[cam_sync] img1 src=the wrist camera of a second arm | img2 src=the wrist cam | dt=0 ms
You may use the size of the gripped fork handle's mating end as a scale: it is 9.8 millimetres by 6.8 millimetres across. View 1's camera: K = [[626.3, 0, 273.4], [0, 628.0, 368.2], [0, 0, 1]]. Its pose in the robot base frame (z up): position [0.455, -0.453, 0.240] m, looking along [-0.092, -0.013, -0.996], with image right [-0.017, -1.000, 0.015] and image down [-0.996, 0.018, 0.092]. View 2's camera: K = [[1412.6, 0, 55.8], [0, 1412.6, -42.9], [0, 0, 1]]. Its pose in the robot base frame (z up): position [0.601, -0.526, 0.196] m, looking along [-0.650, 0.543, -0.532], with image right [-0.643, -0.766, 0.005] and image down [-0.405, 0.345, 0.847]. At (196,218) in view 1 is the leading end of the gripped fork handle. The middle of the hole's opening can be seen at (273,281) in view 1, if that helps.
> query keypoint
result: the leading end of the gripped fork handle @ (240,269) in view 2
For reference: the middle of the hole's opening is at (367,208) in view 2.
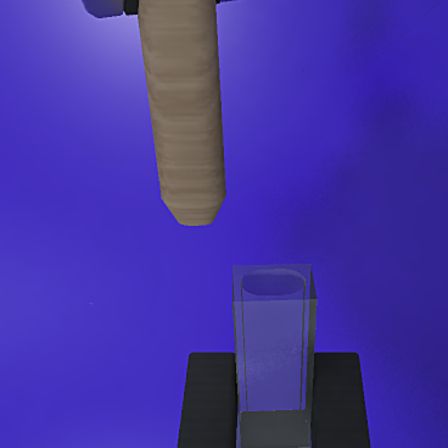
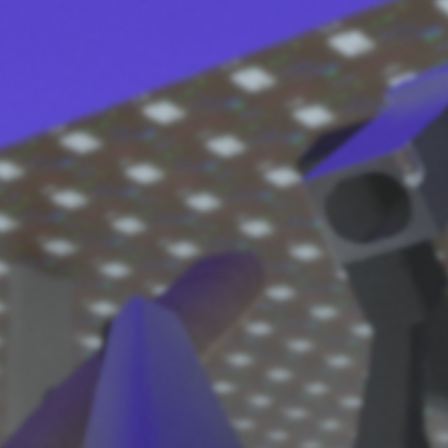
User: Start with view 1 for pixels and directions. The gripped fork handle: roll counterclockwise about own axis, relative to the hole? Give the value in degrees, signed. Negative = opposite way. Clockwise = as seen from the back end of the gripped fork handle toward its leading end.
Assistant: -2
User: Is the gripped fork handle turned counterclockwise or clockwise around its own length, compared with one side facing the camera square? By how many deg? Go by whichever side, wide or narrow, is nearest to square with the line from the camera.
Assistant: clockwise, 7°
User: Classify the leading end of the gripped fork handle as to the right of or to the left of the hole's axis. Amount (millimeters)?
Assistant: left, 12 mm
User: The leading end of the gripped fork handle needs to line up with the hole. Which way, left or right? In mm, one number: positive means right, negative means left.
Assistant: 12
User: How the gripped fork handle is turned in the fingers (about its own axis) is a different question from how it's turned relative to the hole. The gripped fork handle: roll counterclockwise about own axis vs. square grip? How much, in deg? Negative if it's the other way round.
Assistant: -28
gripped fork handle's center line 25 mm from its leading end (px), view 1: (179,43)
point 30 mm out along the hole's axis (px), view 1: (272,96)
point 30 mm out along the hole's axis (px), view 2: (266,306)
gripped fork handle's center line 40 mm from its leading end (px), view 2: (65,439)
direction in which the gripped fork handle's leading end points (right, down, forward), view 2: [0.50, -0.20, 0.84]
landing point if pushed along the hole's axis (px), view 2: (280,234)
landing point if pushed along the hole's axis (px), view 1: (202,283)
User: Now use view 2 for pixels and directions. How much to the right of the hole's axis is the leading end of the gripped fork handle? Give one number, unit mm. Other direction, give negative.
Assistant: -11
